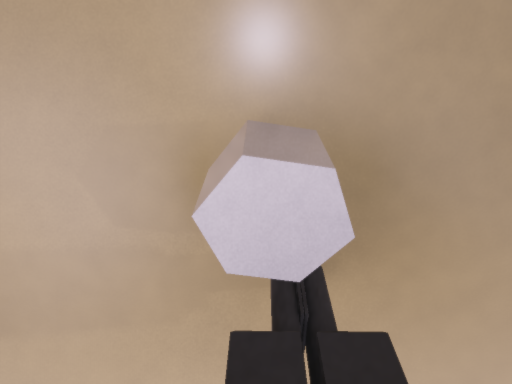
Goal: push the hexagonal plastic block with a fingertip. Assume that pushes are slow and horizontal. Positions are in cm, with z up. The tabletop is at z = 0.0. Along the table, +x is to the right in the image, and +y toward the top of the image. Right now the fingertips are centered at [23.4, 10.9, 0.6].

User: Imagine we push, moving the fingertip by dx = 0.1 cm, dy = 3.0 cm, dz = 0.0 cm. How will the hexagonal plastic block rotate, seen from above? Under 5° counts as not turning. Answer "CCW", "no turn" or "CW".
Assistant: CCW

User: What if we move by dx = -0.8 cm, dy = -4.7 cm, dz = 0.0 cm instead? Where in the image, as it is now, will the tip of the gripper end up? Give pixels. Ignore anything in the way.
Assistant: [269, 355]

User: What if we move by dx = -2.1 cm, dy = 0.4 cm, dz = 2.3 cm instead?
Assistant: [231, 330]

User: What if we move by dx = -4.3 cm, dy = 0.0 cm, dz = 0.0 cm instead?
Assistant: [174, 276]
